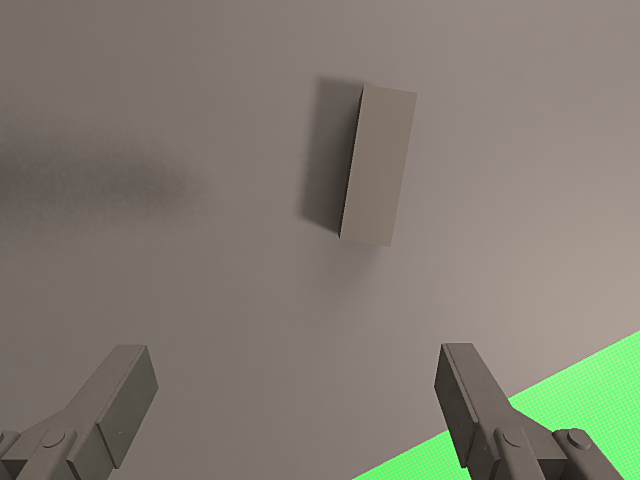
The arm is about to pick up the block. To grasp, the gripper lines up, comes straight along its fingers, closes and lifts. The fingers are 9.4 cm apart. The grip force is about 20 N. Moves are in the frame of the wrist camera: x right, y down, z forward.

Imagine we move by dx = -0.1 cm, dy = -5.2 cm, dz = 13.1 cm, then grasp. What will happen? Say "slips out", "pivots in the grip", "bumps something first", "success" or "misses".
bumps something first
